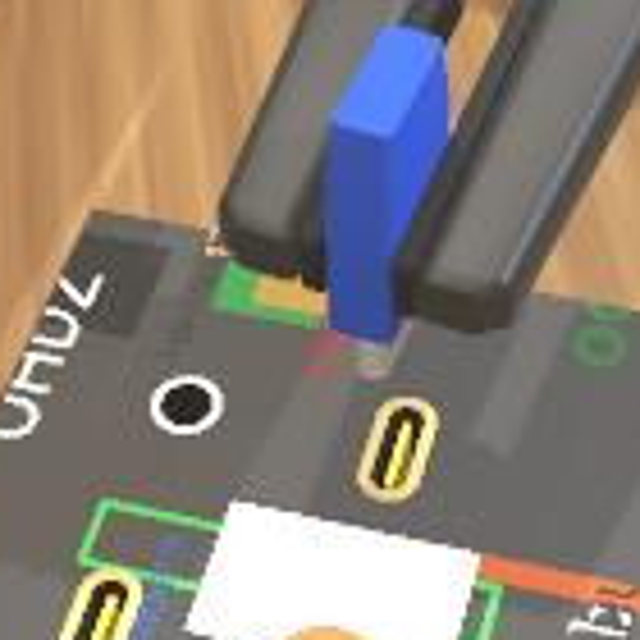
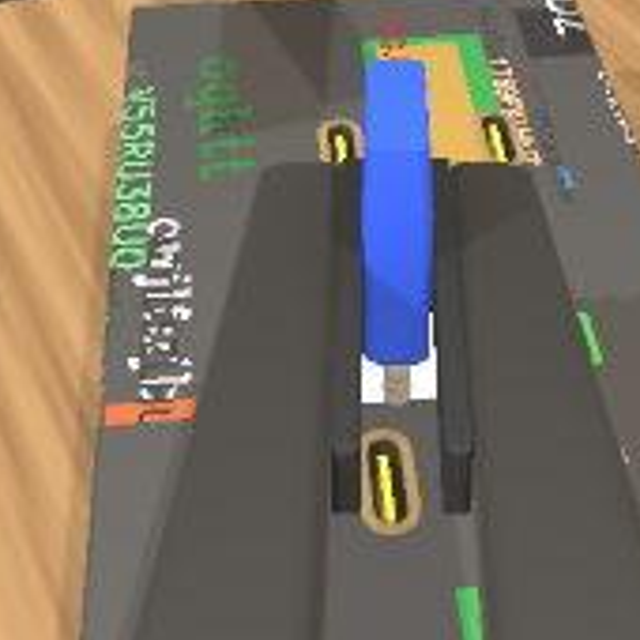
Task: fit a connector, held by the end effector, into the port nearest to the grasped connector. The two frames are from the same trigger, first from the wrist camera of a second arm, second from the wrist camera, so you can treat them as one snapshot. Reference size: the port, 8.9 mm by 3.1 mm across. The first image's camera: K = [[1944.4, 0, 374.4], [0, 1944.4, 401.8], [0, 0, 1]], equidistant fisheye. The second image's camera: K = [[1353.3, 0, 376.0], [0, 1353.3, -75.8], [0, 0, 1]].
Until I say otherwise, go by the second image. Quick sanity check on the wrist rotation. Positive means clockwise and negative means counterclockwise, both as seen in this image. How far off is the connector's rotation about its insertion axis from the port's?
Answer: 6°
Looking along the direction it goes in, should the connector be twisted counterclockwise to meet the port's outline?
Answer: Yes.
